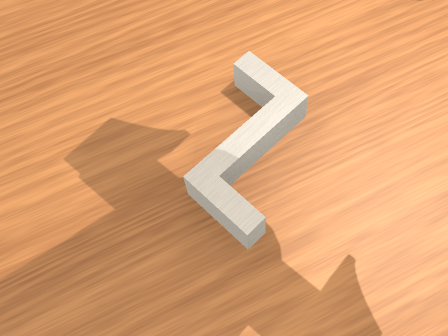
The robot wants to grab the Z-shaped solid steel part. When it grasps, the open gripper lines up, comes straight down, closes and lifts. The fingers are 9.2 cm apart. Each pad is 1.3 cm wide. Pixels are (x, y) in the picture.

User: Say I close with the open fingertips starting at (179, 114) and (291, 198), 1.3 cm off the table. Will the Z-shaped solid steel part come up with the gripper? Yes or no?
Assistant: Yes
